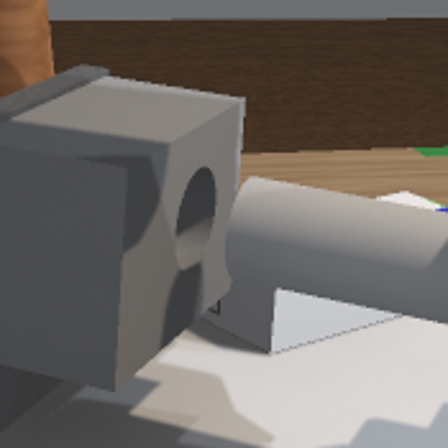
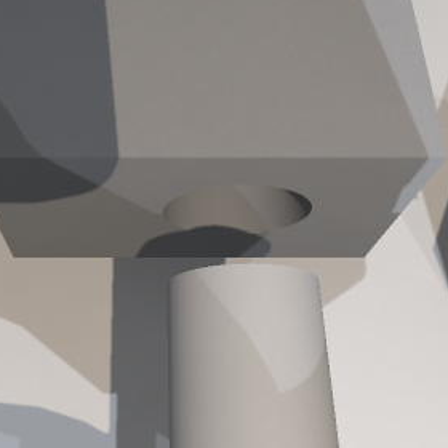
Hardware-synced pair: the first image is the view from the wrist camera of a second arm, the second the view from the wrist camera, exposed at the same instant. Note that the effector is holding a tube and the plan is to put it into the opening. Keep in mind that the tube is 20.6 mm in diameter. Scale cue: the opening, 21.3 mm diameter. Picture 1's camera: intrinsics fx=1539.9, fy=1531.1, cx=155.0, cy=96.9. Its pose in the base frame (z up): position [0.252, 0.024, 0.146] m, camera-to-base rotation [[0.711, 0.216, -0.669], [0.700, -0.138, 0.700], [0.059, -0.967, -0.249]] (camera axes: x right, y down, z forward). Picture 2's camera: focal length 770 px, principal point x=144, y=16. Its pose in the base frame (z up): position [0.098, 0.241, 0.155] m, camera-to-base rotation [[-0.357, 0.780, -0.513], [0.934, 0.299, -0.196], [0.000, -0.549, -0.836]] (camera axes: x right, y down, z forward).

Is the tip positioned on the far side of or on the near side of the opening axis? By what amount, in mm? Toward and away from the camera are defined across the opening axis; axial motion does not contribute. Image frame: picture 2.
Near side, 0.1 mm
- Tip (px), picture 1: x=244, y=228
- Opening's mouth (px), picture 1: x=196, y=219
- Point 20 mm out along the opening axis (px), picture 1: x=291, y=237
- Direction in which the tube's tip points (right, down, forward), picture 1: [-0.91, -0.15, 0.37]
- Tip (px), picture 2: x=242, y=284
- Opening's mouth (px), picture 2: x=236, y=211
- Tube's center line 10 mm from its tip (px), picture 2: x=247, y=364
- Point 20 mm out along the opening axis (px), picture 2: x=247, y=362
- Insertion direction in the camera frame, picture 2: [0.00, -0.84, 0.55]
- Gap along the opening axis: 10.2 mm
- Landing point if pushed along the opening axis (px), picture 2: x=237, y=211
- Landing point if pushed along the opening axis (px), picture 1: x=196, y=218
